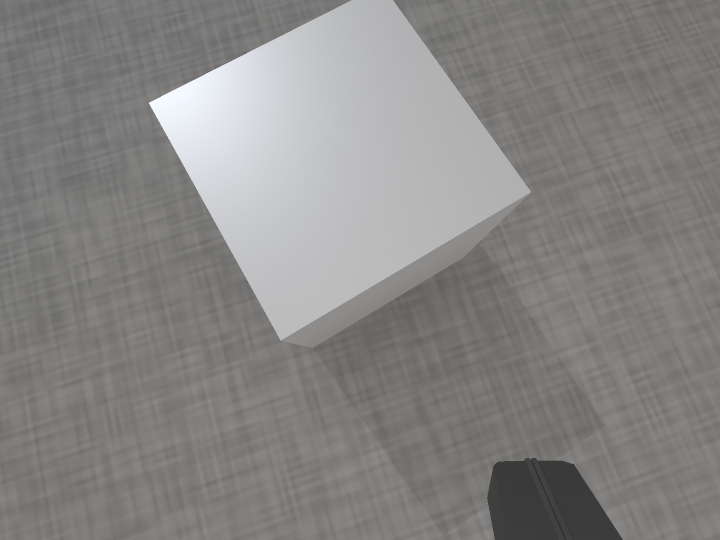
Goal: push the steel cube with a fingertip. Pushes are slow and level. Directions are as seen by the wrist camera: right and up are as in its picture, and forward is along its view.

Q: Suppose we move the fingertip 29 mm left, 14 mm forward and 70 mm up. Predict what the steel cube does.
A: It slides, and turns counterclockwise by about 10° (seen from above).

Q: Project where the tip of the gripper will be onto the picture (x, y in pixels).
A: (390, 172)

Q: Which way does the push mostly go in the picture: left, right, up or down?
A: up
